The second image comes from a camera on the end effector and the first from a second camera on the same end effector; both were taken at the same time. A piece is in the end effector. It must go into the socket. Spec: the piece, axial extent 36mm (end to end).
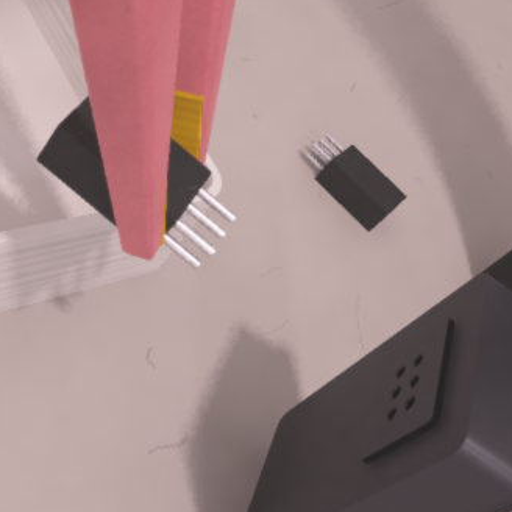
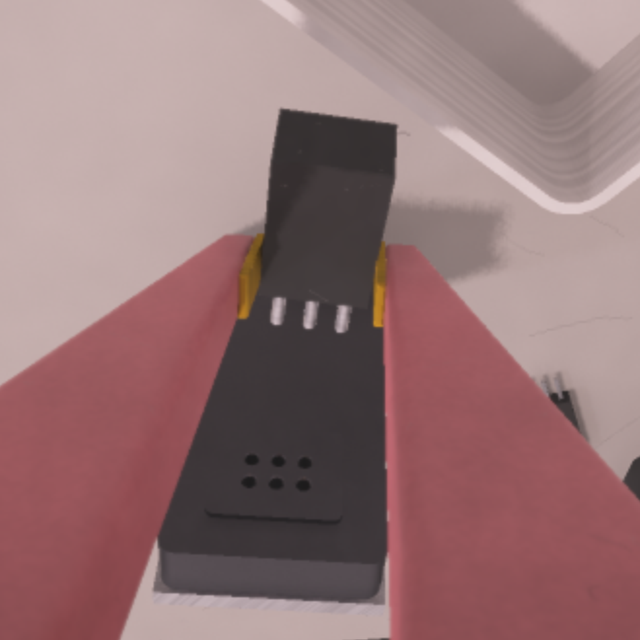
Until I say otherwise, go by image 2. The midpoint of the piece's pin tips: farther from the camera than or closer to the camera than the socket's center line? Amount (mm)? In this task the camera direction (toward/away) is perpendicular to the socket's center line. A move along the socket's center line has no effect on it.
0.4 mm farther

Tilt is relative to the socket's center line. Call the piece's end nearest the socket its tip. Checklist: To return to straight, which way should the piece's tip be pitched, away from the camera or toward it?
The tip should be pitched 5° toward the camera.

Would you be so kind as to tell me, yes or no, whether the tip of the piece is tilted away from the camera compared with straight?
Yes

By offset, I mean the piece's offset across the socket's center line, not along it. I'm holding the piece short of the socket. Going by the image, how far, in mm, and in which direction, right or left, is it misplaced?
3.8 mm, right
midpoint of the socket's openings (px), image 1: [404, 386]
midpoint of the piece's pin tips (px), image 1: [216, 241]
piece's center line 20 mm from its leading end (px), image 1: [134, 173]
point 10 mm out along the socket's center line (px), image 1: [358, 355]
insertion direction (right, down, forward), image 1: [0.82, 0.57, -0.02]
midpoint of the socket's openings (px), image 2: [277, 471]
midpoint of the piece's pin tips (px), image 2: [310, 311]
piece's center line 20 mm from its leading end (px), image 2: [323, 223]
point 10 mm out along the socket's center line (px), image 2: [279, 438]
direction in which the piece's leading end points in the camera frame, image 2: [-0.13, 0.68, 0.72]
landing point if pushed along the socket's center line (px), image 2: [297, 470]
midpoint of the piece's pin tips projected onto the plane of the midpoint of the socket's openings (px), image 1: [406, 372]

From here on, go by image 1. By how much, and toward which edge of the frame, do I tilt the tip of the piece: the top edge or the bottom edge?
5° toward the top edge

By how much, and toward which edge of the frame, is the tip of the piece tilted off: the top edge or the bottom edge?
5° toward the bottom edge
